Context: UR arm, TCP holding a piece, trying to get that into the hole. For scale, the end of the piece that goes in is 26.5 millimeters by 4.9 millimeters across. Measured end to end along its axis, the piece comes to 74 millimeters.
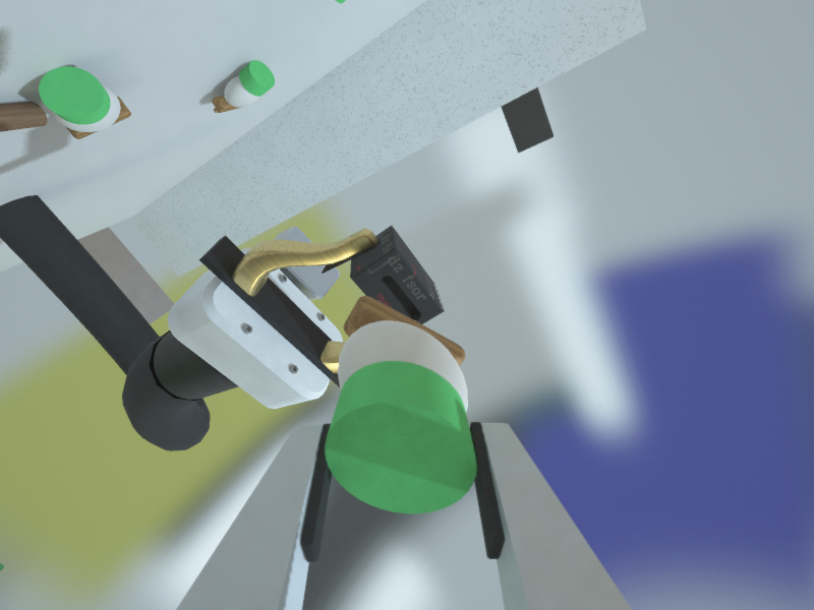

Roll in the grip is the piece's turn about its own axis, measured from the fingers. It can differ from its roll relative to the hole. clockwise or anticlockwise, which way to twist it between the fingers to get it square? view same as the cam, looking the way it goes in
anticlockwise
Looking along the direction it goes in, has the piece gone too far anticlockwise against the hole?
Yes
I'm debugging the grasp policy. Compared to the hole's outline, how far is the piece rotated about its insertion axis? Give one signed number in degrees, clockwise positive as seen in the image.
-25°
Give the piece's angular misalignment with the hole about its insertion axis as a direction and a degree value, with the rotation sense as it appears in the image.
anticlockwise 25 deg
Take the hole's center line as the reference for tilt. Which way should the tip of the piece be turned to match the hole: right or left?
Left
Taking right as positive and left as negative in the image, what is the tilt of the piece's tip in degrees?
5°
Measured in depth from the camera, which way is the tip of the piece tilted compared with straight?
Away from the camera
